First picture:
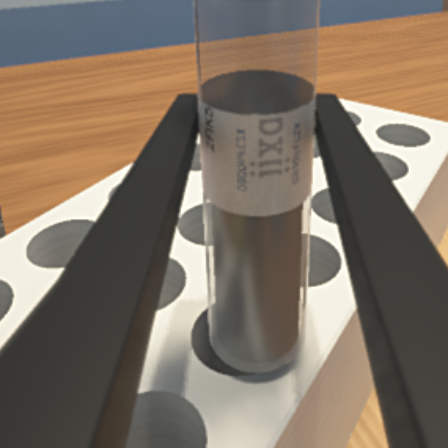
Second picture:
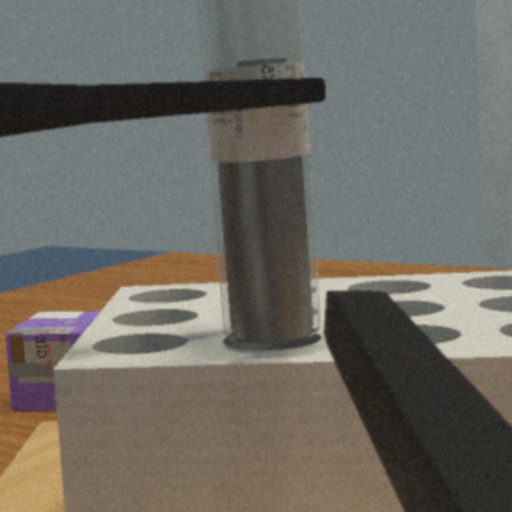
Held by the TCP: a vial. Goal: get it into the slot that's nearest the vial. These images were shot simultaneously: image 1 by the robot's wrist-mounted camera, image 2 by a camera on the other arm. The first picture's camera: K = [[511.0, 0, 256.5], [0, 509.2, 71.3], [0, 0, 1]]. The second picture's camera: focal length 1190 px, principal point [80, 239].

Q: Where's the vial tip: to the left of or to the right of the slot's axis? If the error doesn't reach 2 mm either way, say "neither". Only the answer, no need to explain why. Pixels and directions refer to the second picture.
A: neither

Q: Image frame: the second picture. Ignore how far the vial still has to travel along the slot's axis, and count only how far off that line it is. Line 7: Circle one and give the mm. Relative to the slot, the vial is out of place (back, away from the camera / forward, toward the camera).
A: Forward, toward the camera, 4.7 mm

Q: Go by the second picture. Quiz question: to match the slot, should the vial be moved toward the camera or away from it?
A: Away from it

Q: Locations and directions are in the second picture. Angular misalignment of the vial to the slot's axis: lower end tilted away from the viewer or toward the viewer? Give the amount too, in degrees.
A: Away, 1°

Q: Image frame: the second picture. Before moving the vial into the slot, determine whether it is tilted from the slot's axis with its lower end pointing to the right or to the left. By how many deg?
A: Right, 1°
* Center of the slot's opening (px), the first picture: [239, 333]
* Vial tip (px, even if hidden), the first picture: [257, 333]
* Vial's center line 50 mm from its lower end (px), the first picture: [257, 132]
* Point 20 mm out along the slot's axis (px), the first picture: [238, 261]
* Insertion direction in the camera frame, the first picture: [0.00, 0.94, 0.33]
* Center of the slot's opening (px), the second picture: [271, 339]
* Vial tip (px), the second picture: [272, 333]
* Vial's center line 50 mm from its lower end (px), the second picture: [255, 105]
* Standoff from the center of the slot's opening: 2.3 mm
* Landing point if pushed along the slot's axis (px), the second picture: [272, 343]
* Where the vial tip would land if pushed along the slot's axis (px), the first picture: [257, 341]
